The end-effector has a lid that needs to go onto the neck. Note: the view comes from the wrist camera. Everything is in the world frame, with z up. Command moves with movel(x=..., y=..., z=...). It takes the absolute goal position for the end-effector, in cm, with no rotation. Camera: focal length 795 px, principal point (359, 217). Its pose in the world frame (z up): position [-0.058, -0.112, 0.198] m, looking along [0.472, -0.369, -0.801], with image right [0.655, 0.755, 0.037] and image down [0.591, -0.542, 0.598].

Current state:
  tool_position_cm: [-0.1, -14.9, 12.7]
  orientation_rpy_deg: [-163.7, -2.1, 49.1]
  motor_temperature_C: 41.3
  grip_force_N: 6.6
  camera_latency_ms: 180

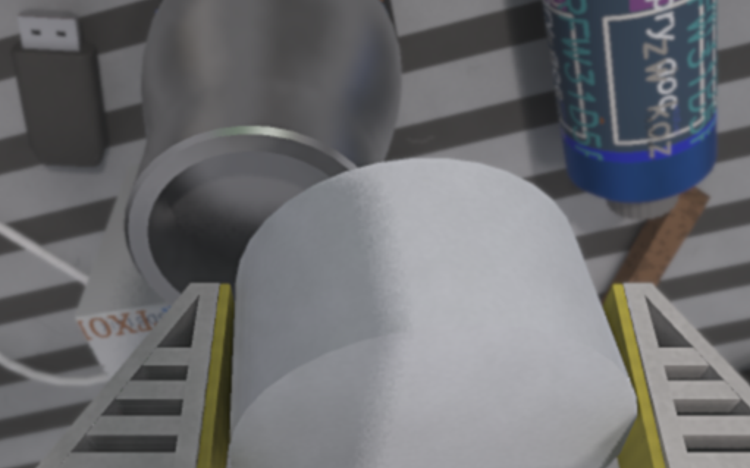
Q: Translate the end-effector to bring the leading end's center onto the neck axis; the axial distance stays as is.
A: movel(x=-1.0, y=-16.9, z=12.7)
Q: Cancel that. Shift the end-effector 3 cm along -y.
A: movel(x=-0.1, y=-17.9, z=12.7)
